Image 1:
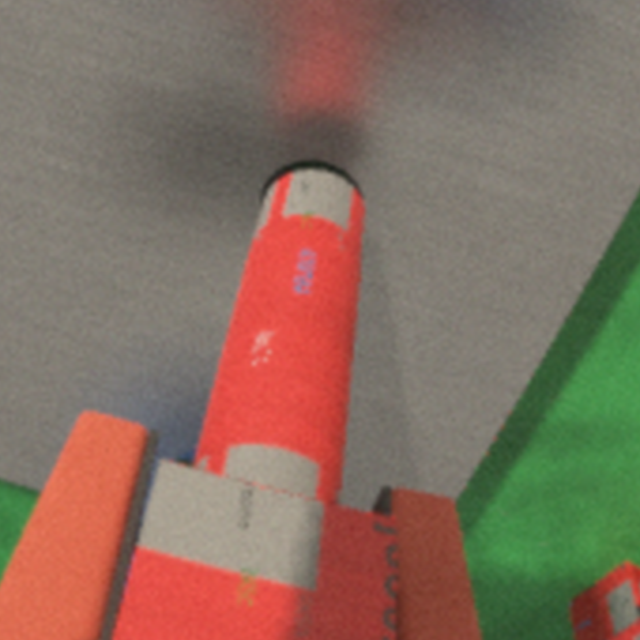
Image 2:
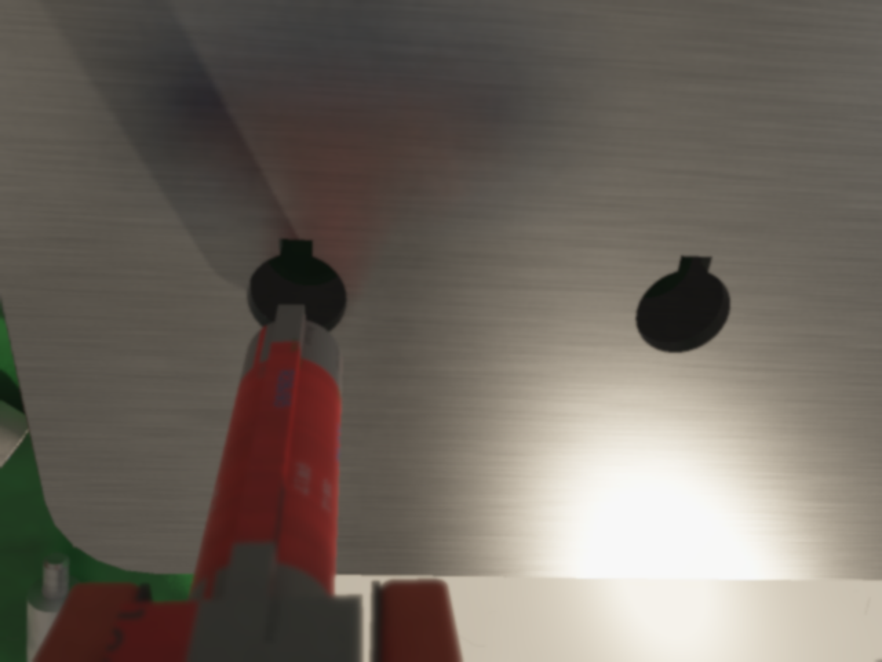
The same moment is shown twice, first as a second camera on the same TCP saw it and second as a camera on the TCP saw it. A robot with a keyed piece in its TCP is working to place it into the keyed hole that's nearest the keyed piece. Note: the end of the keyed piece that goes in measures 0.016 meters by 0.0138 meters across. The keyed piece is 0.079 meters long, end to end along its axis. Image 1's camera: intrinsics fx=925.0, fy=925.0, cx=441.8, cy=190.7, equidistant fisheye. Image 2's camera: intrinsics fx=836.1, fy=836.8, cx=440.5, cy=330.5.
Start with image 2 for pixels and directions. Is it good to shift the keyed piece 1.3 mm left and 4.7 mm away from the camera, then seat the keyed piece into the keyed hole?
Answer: Not yet. That move goes the wrong way. Move the keyed piece 1.3 mm left and 4.7 mm toward the camera. Then guide it straight in.
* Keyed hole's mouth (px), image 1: x=311, y=206
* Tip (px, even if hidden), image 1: x=314, y=213
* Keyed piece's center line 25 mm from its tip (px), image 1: x=292, y=335
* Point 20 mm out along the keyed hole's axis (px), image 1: x=301, y=288
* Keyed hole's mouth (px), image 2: x=297, y=298
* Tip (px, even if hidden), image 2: x=294, y=359
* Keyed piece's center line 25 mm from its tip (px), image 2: x=280, y=465
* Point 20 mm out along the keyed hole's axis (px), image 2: x=282, y=369
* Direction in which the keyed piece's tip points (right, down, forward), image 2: [-0.09, -0.48, 0.88]
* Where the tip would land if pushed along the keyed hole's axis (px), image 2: x=300, y=326
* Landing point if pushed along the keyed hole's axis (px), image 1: x=319, y=177
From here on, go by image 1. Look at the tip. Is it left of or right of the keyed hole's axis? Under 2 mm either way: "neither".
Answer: neither
